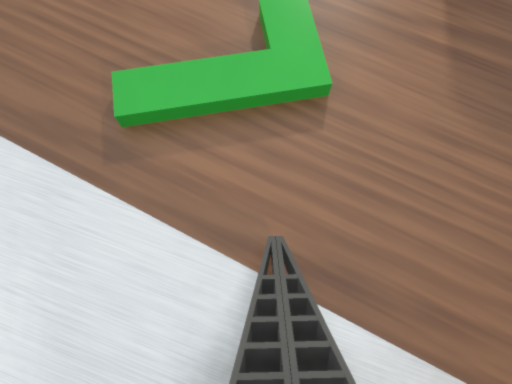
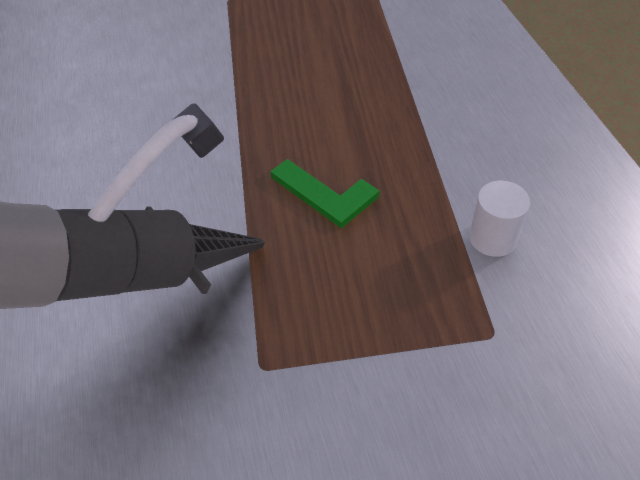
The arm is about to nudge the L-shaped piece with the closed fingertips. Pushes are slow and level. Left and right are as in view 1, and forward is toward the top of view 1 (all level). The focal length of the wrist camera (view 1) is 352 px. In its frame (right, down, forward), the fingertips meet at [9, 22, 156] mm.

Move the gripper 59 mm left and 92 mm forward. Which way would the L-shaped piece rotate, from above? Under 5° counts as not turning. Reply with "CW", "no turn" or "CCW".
CW

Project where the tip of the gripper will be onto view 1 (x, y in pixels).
[159, 67]

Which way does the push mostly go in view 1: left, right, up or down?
up

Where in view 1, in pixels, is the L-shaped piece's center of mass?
[238, 69]

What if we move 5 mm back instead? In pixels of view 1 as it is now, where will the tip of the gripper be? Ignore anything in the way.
[275, 253]

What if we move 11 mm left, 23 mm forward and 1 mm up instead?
[249, 191]

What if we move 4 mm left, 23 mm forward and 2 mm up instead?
[265, 190]
